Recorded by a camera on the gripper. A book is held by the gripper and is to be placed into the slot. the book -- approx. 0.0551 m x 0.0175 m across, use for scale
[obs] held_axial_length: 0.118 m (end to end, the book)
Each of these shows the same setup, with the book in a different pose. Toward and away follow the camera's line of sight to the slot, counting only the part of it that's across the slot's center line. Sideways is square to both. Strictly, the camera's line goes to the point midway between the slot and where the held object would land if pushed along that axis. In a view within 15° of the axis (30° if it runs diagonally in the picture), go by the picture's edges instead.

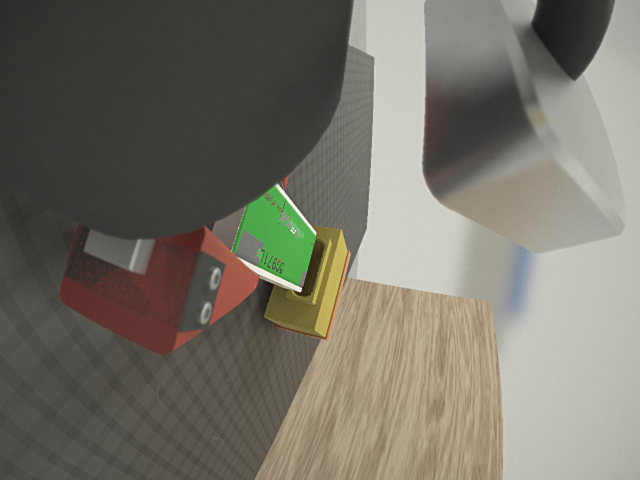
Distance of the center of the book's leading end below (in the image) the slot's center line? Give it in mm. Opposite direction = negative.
-2

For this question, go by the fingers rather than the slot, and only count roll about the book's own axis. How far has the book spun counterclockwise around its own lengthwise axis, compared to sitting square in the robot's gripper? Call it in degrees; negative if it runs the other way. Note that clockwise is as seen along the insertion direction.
0

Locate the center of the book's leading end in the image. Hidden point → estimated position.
[300, 259]

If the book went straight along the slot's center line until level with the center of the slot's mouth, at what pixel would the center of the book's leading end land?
[304, 265]

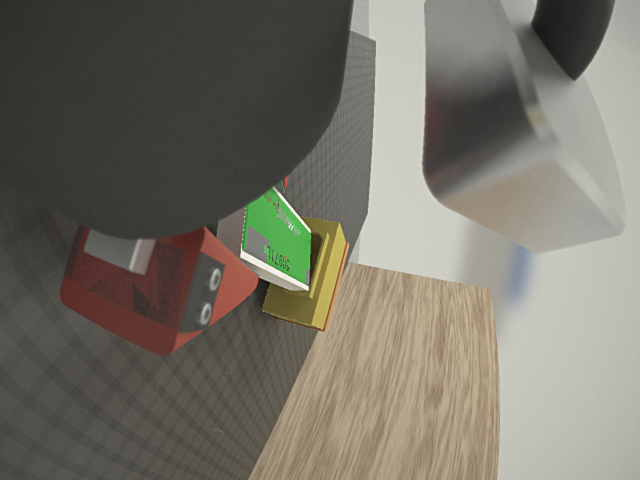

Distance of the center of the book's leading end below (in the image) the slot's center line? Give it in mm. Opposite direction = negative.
2

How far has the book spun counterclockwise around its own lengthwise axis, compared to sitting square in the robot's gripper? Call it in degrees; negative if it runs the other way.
13

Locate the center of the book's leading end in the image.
[300, 259]

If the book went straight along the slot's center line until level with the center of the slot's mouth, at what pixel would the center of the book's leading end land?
[303, 263]

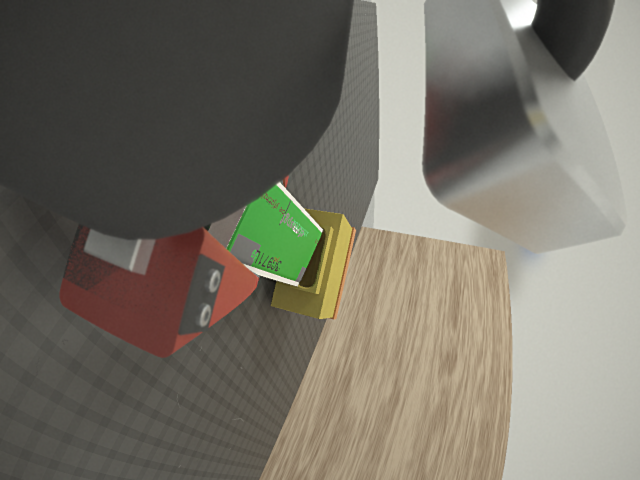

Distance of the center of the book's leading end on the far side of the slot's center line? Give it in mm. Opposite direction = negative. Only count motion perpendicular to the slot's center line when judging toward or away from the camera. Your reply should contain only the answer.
3

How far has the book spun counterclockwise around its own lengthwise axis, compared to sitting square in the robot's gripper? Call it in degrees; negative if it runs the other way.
-11

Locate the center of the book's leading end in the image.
[302, 254]

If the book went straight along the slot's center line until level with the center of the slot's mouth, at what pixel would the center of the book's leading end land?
[307, 256]

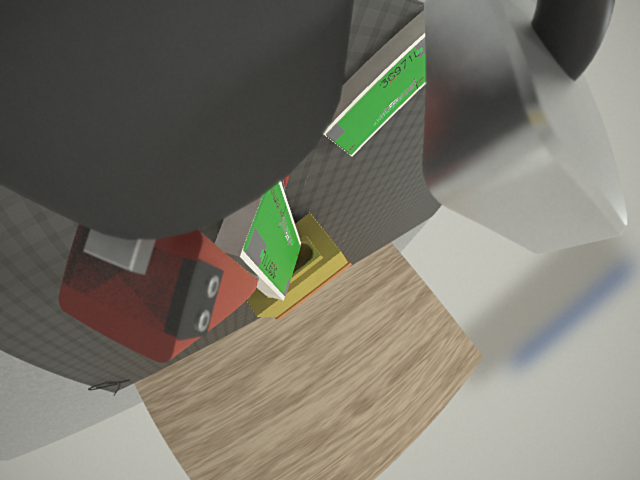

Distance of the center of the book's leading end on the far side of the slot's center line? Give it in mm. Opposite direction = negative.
-3

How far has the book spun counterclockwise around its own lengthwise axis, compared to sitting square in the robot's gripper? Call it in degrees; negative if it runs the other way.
0

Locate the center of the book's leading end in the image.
[284, 268]

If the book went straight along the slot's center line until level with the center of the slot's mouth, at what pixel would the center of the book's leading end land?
[287, 270]

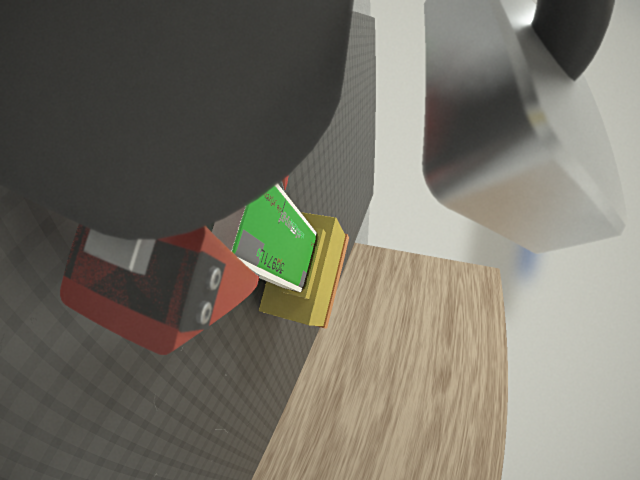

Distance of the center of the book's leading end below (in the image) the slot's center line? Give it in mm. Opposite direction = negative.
0

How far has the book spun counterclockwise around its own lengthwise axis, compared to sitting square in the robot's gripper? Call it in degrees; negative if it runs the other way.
0

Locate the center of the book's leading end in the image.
[300, 259]

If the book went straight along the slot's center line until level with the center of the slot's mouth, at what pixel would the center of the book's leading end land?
[301, 260]

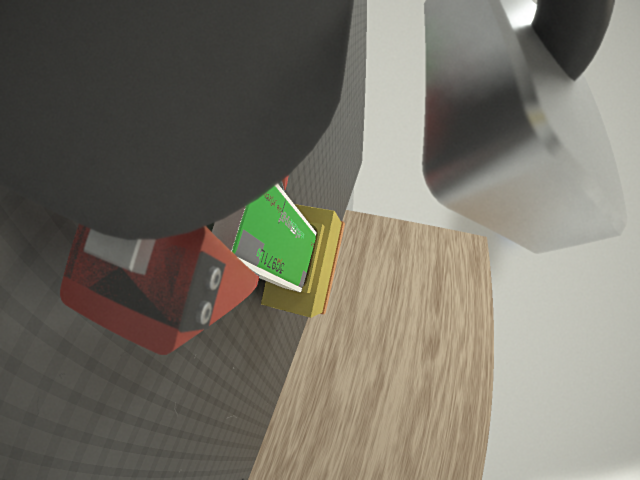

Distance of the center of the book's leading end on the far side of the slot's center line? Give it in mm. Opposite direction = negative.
-2

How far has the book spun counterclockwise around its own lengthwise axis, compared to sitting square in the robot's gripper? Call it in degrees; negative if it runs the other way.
0

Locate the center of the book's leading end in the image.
[300, 259]

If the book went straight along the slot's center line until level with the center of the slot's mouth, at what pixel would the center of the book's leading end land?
[302, 260]
